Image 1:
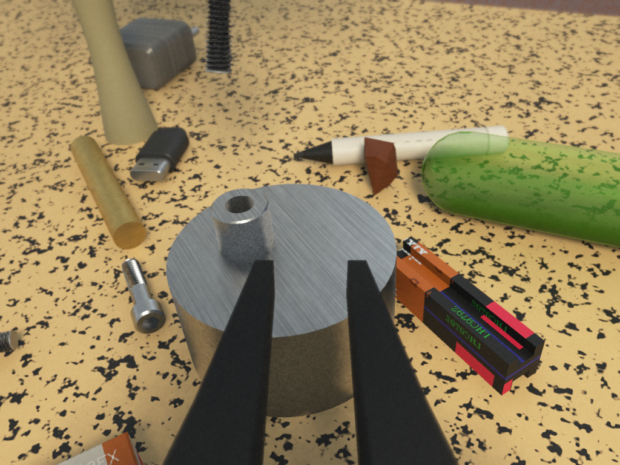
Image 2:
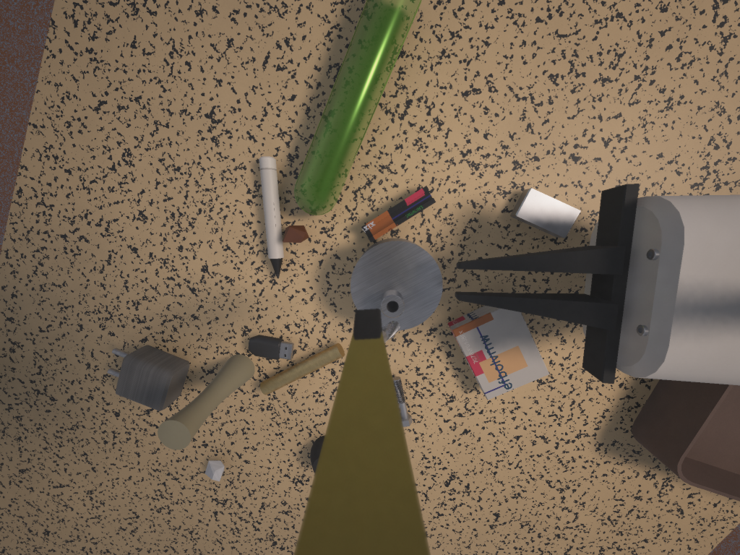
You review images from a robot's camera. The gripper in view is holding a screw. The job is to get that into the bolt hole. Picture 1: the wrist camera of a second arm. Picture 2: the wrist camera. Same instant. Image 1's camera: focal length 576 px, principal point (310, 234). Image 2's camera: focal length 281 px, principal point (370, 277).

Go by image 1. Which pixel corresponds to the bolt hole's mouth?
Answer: (239, 204)
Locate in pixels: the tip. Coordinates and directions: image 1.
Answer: (218, 71)
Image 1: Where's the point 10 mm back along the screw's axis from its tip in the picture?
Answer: (219, 21)
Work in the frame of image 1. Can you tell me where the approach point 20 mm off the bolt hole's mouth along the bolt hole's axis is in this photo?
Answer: (226, 133)
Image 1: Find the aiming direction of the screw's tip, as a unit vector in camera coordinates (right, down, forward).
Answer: [-0.07, 0.93, 0.36]
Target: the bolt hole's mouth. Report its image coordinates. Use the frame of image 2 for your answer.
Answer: (392, 306)
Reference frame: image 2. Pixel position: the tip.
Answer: (394, 326)
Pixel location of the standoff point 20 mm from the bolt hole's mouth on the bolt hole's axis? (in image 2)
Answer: (393, 317)
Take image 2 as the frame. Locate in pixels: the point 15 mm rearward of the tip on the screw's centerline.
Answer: (384, 333)
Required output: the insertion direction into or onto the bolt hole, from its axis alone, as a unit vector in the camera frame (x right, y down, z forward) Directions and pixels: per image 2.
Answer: [0.05, -0.19, 0.98]
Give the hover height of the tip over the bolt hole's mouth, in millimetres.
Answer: 34.8 mm
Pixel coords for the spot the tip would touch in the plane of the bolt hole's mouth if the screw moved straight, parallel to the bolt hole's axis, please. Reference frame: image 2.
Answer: (392, 305)
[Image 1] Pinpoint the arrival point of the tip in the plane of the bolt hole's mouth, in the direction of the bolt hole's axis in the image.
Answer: (242, 203)
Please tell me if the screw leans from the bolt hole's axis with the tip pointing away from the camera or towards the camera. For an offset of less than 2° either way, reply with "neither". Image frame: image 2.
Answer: away
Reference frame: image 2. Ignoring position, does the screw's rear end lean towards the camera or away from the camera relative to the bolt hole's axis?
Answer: towards
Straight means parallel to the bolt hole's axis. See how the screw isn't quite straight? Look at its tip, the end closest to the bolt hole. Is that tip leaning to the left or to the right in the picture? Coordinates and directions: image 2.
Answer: Right
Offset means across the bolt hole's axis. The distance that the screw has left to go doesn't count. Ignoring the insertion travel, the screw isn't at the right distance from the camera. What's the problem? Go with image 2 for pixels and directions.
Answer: It's too close to the camera.
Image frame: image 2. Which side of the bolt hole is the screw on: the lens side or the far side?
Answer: the lens side
